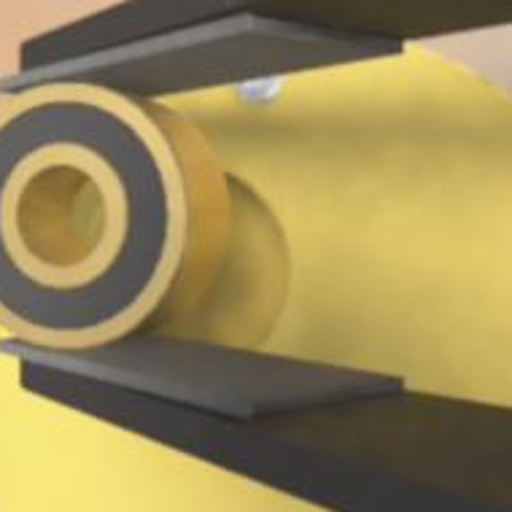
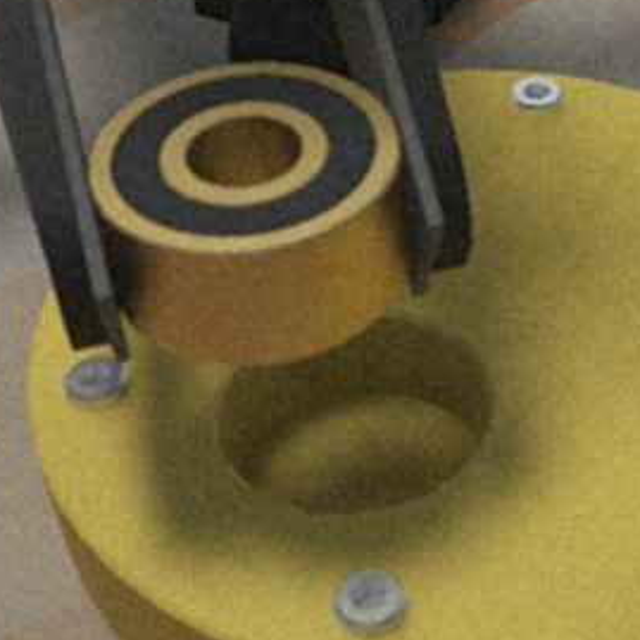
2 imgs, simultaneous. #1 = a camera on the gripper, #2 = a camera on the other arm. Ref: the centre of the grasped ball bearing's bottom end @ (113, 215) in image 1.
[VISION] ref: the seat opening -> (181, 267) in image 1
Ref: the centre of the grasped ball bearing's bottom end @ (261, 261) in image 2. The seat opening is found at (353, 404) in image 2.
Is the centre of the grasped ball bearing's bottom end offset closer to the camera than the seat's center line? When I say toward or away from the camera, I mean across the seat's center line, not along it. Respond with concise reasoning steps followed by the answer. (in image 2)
Image 2: leading end at (261, 261), seat at (353, 404)
Image 1: leading end at (113, 215), seat at (181, 267)
Let g be the gap along the axis, d the offset away from image 2's camera, and s the offset to the right in image 2
s ≈ -7.1 mm
In image 2 it looks 14.7 mm out along the axis: 0.69 g + 0.72 d + 0.02 s = 14.7
In image 1 it looks 6.8 mm out along the axis: 0.35 g - 0.9 d + 0.27 s = 6.8
Solving: g = 22.5 mm, d = -0.9 mm
Answer: Yes
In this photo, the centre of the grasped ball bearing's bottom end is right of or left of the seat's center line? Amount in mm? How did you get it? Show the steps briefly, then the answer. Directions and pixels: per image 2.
Leading end at (261, 261), seat at (353, 404)
Gap along the axis ≈ 22.4 mm
Pushed straight in, it lands at (287, 420)
Its miss has a component of 67.7 px left
Scale that way ≈ 9.52 px/mm
Offset = 67.7 / 9.52 = 7.1 mm
Answer: 7.1 mm left
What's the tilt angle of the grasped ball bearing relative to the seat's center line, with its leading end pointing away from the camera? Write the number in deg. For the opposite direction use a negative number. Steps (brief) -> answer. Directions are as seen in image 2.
If it were straight, the grasped ball bearing would be seen about 49° from end-on
It's seen about 49° from end-on
Its rear end leans 49 - 49 = 0°
Answer: 0
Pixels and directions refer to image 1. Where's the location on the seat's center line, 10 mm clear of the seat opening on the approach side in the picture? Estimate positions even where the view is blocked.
(154, 271)
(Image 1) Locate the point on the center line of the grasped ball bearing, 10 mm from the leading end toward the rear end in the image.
(74, 215)
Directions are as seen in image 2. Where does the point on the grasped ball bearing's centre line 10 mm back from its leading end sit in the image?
(248, 180)
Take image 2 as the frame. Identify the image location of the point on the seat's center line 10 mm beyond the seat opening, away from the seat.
(345, 337)
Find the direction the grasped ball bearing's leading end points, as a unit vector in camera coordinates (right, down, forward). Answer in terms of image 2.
[0.02, 0.72, 0.70]
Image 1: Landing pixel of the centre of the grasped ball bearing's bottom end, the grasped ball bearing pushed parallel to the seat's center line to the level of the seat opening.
(181, 215)
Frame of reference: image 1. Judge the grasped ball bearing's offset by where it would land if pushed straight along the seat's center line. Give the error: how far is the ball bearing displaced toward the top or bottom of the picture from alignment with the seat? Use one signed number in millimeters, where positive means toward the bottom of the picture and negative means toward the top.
-7.1 mm
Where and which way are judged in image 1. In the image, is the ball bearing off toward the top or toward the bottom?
Top
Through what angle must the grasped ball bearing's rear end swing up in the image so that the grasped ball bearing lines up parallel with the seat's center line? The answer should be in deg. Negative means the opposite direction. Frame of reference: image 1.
0
